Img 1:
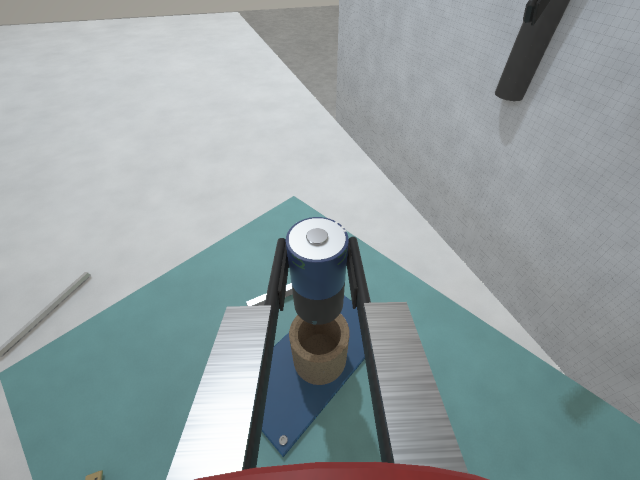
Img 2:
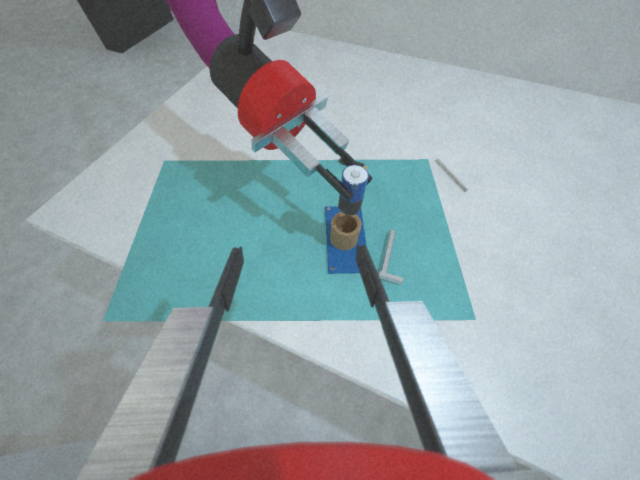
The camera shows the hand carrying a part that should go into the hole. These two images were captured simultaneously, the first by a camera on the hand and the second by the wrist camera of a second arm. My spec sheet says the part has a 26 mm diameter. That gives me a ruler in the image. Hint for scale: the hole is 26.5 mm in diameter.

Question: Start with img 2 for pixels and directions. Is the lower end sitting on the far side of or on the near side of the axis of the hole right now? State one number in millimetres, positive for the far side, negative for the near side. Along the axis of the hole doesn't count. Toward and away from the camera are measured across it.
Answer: 0
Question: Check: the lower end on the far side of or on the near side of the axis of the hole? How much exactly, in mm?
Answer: 0 mm
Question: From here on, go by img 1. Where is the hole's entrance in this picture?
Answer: (319, 331)
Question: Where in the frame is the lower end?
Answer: (318, 302)
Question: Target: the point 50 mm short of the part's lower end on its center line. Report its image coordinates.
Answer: (317, 237)
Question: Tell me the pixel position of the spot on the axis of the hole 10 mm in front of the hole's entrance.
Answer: (319, 324)
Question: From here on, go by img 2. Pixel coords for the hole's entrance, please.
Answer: (346, 222)
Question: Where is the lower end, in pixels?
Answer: (349, 206)
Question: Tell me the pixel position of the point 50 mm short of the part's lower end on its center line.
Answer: (355, 174)
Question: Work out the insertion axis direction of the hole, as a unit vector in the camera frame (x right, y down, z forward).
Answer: [0.01, 0.49, 0.87]
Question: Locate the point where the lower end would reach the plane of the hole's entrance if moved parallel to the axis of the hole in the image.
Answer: (346, 222)
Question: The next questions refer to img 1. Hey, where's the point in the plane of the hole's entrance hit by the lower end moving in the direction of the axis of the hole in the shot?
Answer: (319, 331)
